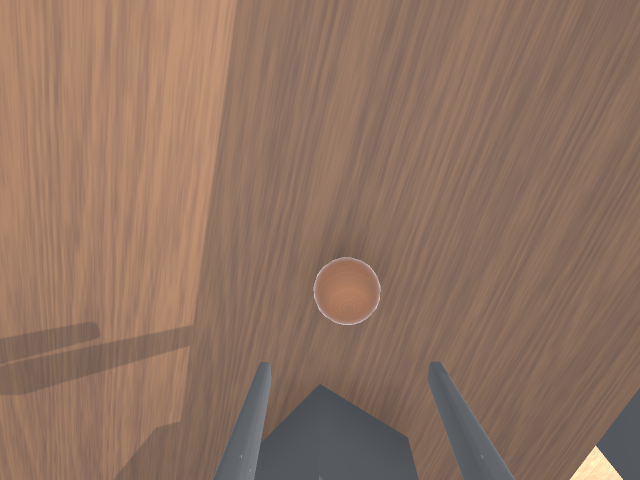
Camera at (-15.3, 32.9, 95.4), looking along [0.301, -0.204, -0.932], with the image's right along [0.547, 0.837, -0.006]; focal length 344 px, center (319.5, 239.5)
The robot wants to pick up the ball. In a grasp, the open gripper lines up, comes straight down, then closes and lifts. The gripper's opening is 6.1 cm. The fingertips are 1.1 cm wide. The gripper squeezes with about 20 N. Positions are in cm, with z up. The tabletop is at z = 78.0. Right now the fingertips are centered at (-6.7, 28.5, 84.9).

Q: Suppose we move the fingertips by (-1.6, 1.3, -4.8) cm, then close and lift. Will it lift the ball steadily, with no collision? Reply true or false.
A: false

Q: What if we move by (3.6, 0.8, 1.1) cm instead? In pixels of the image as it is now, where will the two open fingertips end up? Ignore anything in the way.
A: (339, 445) and (497, 445)

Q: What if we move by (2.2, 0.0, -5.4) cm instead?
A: (307, 326) and (417, 326)

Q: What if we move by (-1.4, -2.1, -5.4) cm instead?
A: (237, 298) and (351, 297)

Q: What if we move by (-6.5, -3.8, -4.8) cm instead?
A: (142, 245) and (267, 244)
